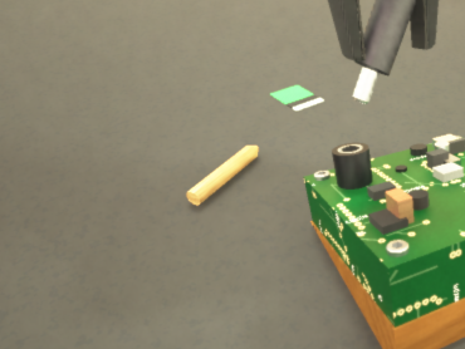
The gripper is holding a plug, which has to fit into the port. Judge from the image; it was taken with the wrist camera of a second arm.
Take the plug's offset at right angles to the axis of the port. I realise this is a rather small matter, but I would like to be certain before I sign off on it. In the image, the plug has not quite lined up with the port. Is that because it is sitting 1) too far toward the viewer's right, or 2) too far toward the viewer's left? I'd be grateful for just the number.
1
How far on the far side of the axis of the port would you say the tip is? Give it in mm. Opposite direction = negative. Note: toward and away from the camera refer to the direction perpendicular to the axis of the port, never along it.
1.4
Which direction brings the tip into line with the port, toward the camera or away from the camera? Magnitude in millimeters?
toward, 1.4 mm
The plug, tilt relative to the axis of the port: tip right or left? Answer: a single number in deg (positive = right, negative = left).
-28
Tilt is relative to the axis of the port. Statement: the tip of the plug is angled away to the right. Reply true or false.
false
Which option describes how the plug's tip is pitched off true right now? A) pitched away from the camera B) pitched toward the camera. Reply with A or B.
B
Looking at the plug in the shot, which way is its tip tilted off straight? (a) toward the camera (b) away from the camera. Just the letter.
a
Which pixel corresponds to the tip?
(359, 101)
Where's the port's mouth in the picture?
(350, 148)
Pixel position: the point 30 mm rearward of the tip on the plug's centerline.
(393, 7)
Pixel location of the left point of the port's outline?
(341, 150)
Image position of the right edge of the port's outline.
(359, 147)
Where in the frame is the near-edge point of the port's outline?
(350, 151)
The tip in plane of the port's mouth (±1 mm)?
no
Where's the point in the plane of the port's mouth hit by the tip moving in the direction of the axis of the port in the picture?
(365, 145)
